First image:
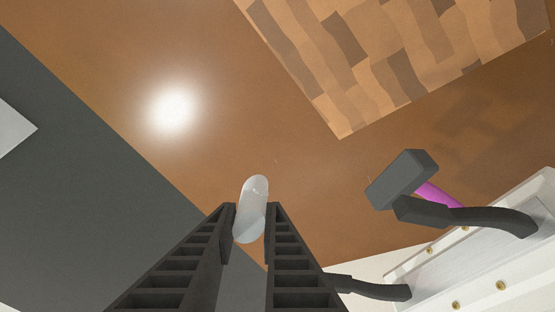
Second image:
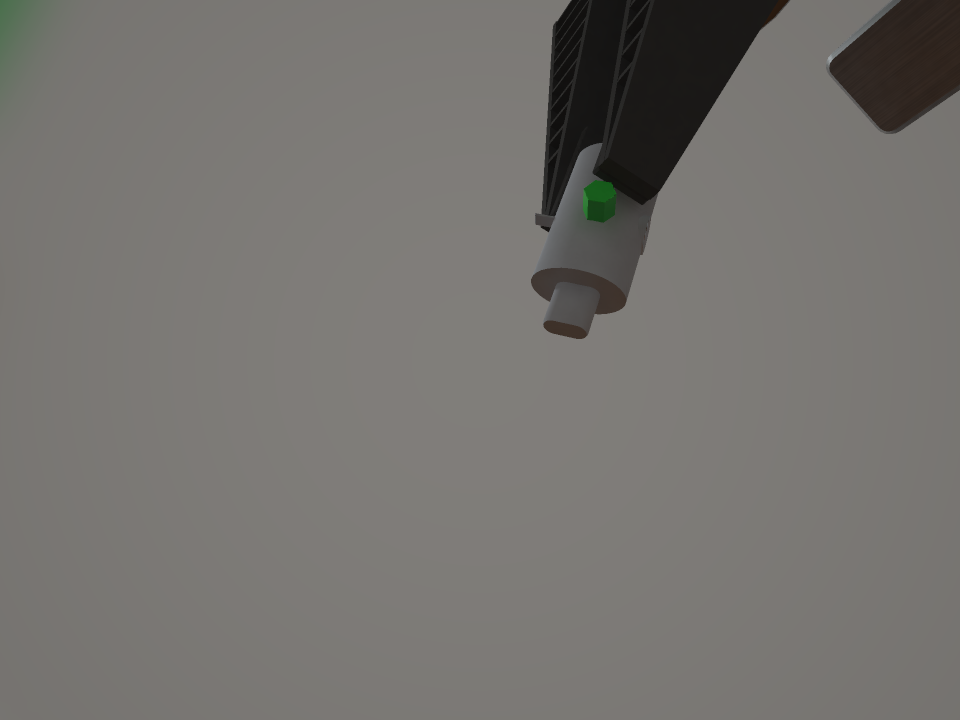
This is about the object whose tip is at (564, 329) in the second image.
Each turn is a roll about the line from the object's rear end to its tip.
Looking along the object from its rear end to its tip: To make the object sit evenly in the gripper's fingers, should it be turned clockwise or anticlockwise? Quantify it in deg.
31° anticlockwise
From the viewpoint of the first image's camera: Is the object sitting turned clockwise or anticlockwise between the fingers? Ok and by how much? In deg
31° clockwise
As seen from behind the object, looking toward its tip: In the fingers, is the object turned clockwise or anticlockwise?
Clockwise
